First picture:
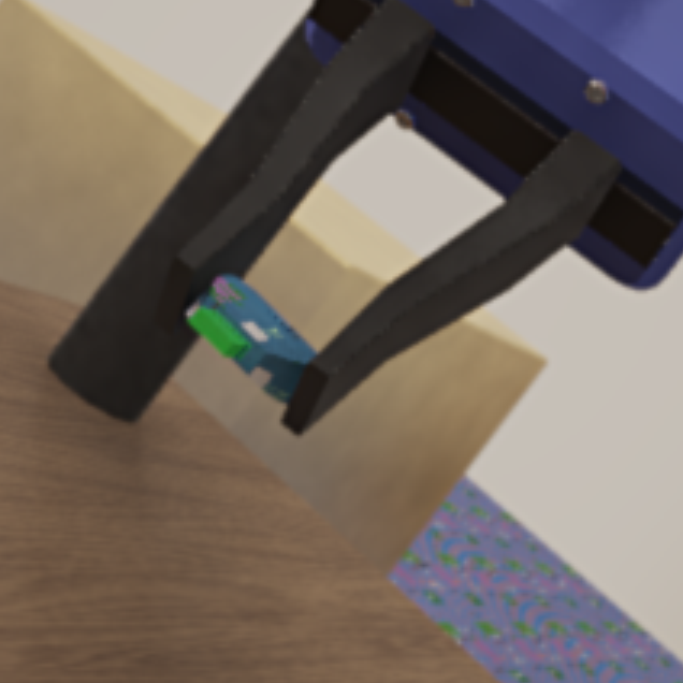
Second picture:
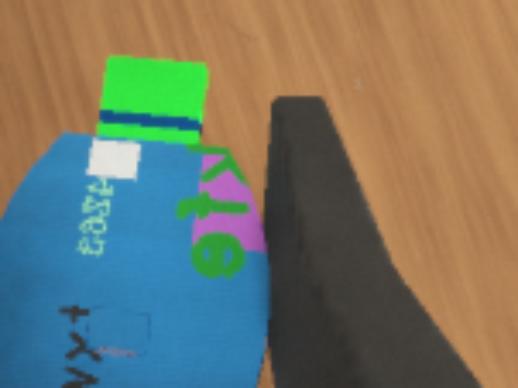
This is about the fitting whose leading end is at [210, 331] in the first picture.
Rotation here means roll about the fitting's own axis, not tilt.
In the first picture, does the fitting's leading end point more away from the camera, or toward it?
Toward
